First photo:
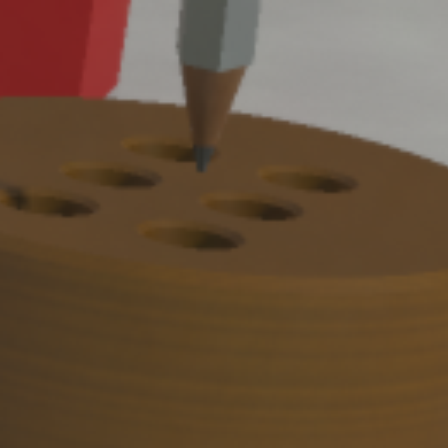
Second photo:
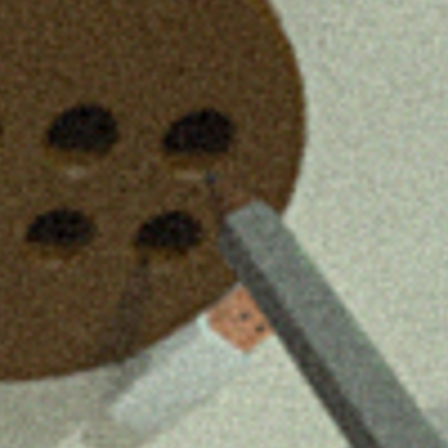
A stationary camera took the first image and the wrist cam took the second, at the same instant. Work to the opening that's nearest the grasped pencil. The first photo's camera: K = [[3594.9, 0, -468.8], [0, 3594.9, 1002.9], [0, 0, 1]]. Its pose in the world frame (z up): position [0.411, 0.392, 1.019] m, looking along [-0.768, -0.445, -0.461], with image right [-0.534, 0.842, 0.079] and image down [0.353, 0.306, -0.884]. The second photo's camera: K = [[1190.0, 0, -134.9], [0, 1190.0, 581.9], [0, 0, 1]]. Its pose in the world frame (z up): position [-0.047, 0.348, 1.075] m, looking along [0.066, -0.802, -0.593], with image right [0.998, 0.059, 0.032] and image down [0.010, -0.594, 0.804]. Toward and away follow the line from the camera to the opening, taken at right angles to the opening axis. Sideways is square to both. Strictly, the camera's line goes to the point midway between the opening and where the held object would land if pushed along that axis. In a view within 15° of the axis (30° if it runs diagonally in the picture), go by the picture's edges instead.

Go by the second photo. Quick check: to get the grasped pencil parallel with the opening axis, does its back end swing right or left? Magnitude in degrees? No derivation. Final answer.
Left, 10°
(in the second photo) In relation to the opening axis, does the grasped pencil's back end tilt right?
Yes
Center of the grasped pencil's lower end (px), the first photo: [201, 170]
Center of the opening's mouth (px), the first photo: [191, 234]
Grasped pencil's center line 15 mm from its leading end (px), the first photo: [215, 46]
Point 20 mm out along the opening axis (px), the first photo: [219, 62]
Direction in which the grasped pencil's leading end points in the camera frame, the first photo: [0.01, 0.79, 0.61]
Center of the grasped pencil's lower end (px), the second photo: [208, 173]
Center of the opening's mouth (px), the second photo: [198, 144]
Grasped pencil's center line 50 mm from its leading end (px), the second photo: [363, 397]
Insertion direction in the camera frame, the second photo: [-0.03, -0.80, 0.59]
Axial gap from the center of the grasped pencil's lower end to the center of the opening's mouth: 8 mm
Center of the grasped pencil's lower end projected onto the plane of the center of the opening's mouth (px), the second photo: [198, 144]
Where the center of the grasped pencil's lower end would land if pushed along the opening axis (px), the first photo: [190, 234]
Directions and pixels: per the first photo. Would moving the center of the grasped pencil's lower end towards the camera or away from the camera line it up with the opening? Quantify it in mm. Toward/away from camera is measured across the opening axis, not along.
0 mm
